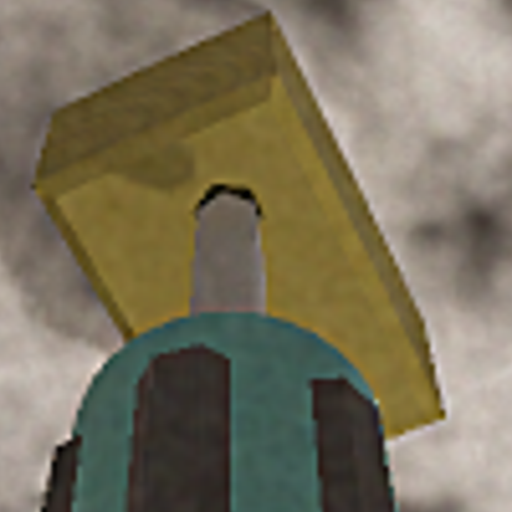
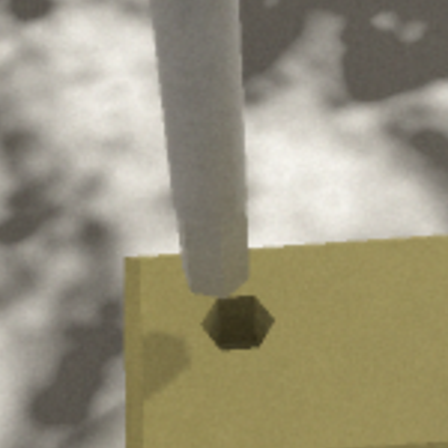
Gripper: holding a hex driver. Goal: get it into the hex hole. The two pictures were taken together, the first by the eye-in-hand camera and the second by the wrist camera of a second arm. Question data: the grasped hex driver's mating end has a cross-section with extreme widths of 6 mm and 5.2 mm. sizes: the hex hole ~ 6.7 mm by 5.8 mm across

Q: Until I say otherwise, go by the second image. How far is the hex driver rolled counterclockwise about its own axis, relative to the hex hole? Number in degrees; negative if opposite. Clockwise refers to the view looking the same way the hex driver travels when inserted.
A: -18
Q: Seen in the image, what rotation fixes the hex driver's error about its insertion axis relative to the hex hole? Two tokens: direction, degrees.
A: anticlockwise 18
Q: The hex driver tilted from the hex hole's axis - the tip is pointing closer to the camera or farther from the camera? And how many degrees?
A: 0°
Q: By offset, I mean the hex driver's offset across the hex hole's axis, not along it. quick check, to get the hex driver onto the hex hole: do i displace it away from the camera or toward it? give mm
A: toward the camera, 0.8 mm
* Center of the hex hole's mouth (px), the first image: (228, 214)
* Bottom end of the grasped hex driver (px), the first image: (228, 221)
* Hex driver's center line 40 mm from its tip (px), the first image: (228, 440)
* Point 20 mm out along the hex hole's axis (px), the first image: (228, 303)
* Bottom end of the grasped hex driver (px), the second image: (216, 274)
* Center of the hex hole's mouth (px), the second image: (237, 322)
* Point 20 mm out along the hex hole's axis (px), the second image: (228, 171)
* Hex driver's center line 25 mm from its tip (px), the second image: (199, 59)
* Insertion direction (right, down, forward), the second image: [0.04, 0.64, 0.77]
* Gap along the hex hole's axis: 6.1 mm
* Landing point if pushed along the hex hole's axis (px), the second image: (219, 316)
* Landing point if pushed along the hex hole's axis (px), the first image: (228, 196)
